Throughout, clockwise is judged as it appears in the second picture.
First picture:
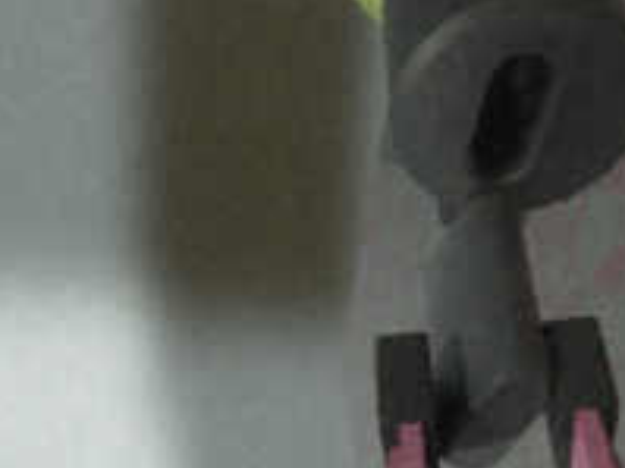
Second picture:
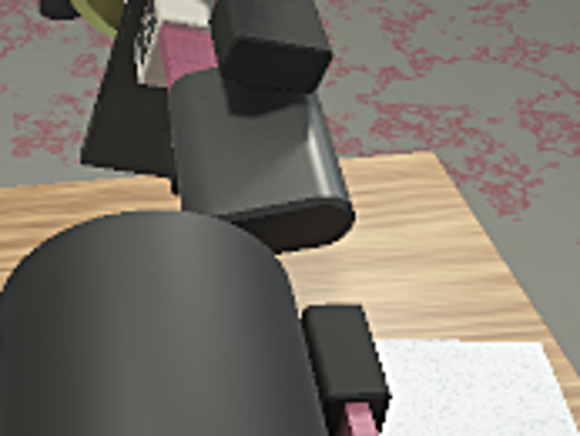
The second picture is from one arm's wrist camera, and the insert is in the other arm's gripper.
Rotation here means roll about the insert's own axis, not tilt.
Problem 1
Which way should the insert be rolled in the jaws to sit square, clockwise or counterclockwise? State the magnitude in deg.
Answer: clockwise, 27°
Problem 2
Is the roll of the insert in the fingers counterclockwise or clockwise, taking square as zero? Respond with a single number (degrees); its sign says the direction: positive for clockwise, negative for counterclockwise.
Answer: -27
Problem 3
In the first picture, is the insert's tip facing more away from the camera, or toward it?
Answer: away
